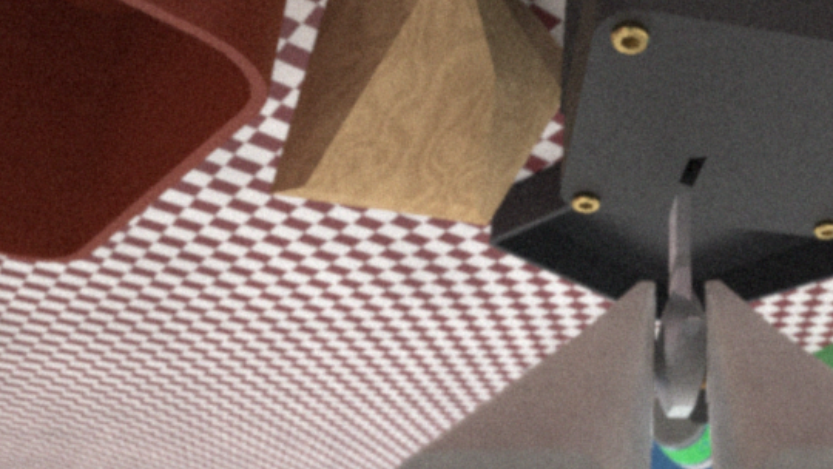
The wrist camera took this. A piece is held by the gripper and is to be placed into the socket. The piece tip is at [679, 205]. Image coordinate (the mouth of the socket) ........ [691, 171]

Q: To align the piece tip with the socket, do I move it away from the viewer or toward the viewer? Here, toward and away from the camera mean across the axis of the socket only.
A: Toward

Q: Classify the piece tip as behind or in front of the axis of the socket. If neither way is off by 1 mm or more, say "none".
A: Behind

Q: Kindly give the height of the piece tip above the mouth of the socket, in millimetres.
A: 6 mm

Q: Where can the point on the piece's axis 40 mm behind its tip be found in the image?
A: [680, 399]

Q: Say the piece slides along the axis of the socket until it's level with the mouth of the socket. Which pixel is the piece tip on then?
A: [678, 177]

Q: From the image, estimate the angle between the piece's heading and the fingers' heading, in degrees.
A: 52 degrees

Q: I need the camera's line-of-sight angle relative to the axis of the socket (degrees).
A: 59 degrees
